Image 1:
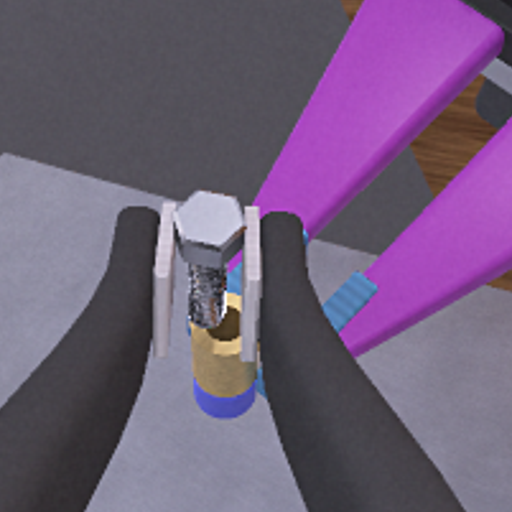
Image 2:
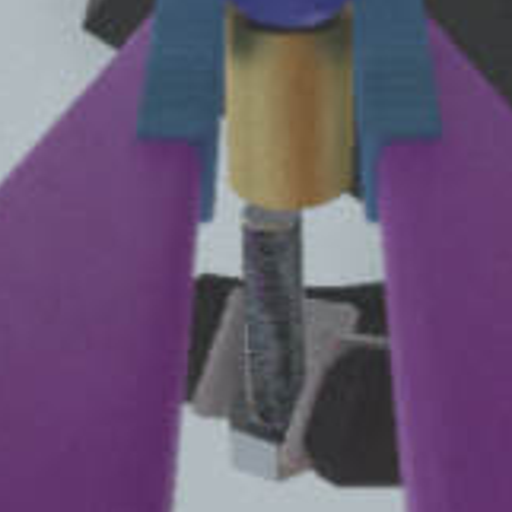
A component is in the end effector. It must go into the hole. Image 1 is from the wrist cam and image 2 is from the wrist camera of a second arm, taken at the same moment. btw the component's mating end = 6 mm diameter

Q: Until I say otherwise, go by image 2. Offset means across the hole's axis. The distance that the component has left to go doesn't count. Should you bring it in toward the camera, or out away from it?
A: In toward the camera
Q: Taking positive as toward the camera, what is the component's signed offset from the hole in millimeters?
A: -3 mm
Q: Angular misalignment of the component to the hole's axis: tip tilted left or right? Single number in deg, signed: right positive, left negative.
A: -1
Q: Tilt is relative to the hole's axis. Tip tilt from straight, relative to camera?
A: 2° away from the camera.
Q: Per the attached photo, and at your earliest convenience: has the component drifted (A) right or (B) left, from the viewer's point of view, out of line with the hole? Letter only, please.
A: B
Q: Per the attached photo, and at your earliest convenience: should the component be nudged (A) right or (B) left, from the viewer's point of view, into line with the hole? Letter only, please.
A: A
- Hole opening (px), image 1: (225, 323)
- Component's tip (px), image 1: (206, 313)
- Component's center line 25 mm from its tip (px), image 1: (209, 230)
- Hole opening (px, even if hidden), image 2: (289, 177)
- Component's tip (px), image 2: (271, 211)
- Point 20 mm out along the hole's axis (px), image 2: (289, 356)
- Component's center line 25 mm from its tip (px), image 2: (277, 427)
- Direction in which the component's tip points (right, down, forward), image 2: [-0.02, -0.90, -0.43]
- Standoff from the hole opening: 5 mm
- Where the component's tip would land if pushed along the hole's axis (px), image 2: (271, 162)
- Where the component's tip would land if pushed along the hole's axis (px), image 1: (206, 328)
